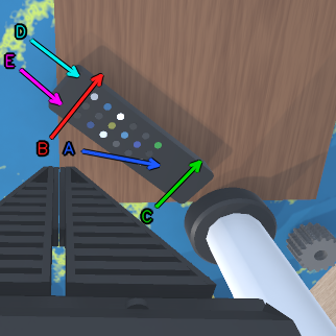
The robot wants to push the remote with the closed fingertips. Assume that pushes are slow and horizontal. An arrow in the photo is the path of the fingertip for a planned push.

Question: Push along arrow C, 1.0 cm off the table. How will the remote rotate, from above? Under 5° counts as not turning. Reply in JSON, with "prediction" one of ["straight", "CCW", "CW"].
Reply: {"prediction": "CCW"}
